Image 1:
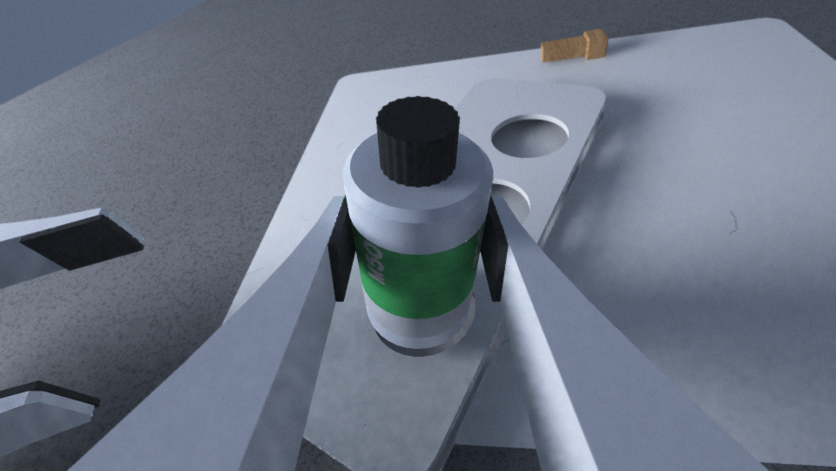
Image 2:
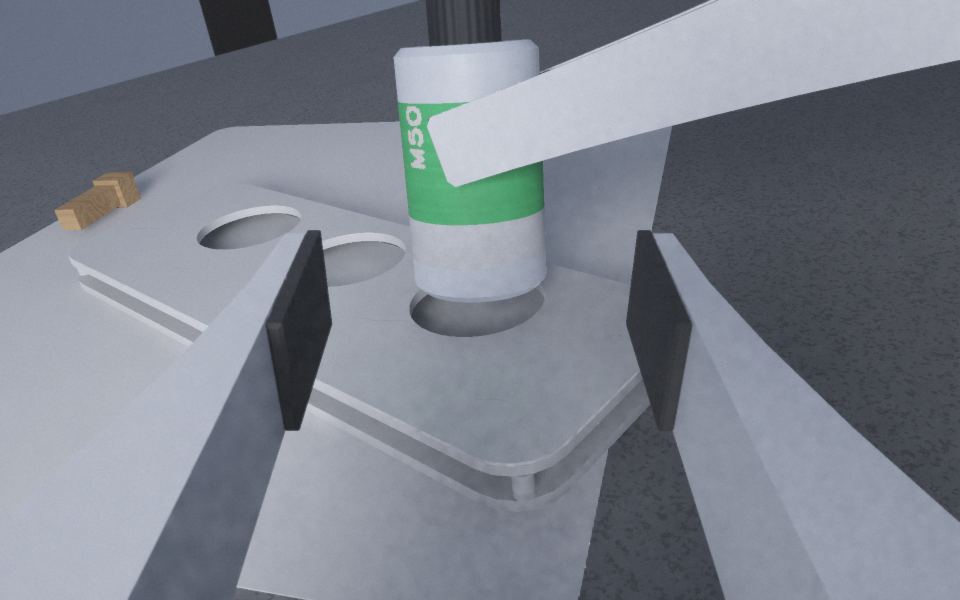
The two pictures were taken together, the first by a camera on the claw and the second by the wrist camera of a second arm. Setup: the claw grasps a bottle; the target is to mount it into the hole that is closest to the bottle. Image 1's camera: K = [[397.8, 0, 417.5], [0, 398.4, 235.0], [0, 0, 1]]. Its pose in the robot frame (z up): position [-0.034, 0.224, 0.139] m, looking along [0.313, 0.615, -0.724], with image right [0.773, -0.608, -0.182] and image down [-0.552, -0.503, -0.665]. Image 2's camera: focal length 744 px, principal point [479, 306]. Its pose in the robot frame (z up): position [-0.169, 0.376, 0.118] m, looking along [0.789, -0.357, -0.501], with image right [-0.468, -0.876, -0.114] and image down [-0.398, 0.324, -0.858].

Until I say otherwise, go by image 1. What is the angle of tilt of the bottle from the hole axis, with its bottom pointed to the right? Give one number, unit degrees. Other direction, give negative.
-9.9
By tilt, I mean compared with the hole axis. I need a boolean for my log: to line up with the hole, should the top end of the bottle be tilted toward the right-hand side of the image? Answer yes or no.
no
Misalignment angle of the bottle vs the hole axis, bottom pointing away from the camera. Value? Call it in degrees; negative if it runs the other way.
3.7
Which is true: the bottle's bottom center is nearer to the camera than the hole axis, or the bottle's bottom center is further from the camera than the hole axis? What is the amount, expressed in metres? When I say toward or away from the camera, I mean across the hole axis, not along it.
Nearer, 0.0019 m
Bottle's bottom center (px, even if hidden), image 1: [417, 303]
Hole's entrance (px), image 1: [423, 307]
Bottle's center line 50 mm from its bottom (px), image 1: [417, 201]
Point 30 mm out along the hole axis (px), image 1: [406, 256]
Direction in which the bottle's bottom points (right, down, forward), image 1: [0.00, 0.66, 0.75]
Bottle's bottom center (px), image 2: [481, 282]
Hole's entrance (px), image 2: [476, 299]
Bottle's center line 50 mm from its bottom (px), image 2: [469, 97]
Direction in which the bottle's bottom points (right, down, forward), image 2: [0.06, 0.94, 0.34]
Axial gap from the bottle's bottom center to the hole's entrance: 0.0060 m
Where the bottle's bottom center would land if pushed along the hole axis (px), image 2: [483, 301]
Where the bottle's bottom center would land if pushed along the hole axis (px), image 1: [420, 312]
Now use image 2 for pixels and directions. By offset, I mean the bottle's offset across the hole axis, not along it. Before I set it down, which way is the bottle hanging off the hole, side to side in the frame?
Right
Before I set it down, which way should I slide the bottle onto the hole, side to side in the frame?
Left
